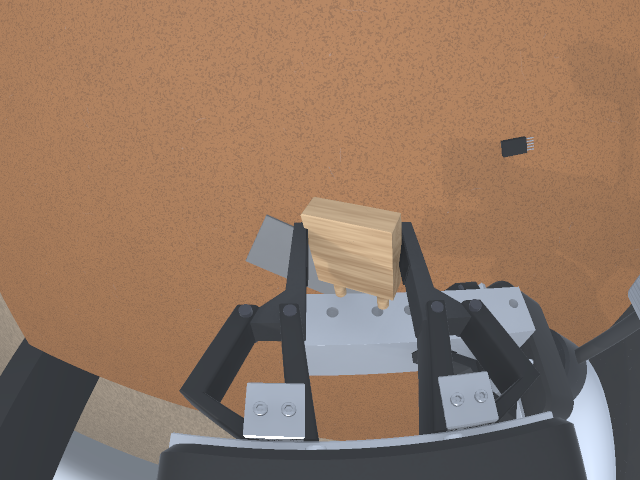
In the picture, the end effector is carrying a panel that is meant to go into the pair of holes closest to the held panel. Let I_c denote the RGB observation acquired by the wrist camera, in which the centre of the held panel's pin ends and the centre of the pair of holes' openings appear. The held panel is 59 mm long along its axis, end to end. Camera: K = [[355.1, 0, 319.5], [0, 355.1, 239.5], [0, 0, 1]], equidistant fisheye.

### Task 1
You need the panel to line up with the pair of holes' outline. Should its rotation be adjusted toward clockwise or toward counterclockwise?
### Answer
It should be adjusted toward counterclockwise.
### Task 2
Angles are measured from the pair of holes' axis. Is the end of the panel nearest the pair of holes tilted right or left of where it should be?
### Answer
right
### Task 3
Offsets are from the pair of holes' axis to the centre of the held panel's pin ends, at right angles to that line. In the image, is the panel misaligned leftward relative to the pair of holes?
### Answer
No
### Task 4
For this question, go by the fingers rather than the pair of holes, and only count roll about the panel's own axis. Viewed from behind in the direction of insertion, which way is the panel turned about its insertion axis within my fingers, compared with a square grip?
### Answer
Clockwise
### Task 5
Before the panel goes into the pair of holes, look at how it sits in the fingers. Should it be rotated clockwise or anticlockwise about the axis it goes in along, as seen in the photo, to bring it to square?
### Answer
It should be rotated anticlockwise.
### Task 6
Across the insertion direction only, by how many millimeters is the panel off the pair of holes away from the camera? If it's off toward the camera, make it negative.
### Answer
+5.4 mm
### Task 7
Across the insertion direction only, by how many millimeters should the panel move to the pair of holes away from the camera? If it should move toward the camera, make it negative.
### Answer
-5.4 mm
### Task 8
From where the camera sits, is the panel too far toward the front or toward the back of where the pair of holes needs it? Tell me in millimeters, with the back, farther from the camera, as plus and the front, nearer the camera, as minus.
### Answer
+5.4 mm
